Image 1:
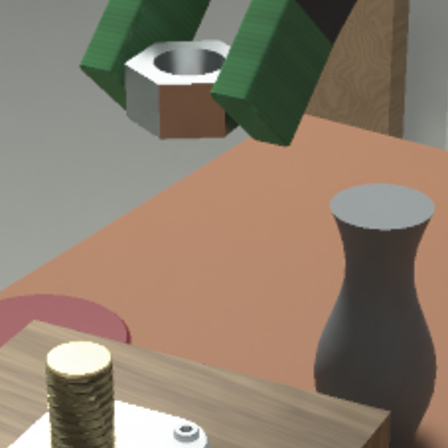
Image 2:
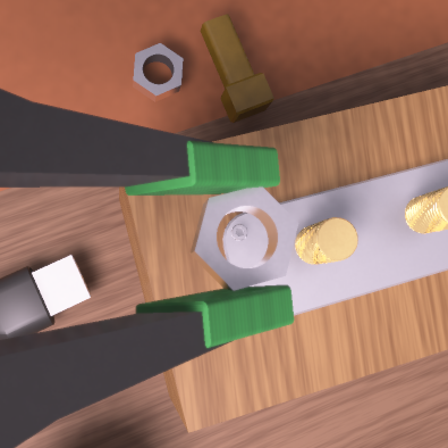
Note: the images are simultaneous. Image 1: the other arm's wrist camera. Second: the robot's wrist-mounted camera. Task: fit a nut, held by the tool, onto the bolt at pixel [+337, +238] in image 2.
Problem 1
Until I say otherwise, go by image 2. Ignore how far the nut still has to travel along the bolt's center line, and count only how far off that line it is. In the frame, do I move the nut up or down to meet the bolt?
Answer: up
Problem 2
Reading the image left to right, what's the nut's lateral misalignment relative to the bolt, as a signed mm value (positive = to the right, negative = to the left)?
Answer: -32.1 mm
